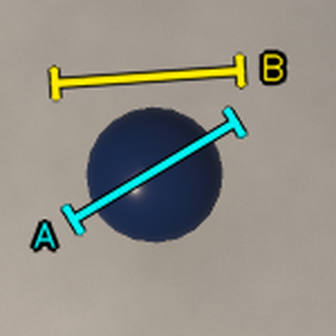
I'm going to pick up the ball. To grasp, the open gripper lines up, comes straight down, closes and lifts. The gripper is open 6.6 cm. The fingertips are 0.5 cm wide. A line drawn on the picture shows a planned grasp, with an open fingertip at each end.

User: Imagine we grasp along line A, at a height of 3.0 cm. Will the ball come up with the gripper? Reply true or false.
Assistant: true
